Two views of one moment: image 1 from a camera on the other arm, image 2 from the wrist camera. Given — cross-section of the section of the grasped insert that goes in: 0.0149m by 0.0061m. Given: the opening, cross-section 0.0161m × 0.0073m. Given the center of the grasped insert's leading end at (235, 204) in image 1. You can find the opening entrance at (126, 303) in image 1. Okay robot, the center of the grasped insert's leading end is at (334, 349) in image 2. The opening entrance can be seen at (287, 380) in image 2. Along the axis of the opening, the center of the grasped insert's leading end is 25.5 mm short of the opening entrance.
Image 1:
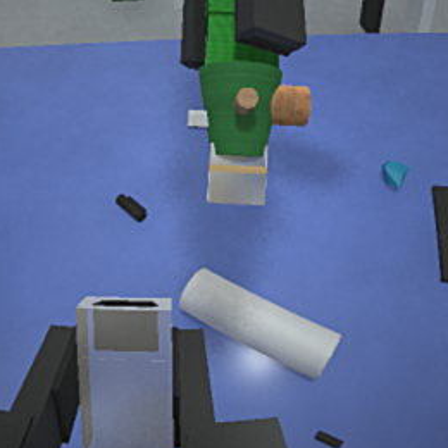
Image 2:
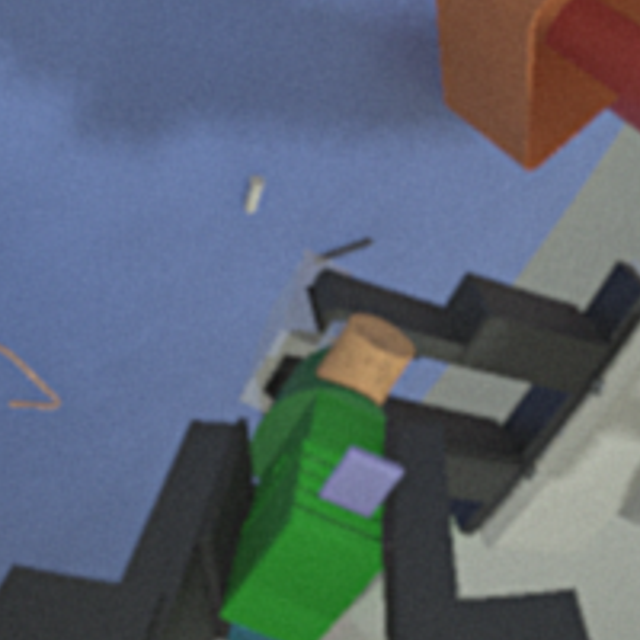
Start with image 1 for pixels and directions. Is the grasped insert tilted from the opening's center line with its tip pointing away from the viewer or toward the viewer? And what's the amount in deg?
0.9 degrees toward
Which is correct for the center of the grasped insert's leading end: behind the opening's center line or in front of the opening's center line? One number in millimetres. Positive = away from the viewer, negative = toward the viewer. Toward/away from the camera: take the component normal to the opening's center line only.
0.5
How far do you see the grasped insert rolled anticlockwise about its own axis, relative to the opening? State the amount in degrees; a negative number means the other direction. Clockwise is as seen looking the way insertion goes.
-0.8
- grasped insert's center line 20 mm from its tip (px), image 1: (238, 127)
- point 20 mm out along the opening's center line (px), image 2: (274, 431)
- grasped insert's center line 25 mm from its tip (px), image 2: (325, 418)
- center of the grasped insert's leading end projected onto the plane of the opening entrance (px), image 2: (345, 288)
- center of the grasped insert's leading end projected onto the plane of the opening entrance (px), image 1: (236, 301)
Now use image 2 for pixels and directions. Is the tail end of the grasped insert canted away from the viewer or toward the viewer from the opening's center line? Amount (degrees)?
5.2 degrees toward
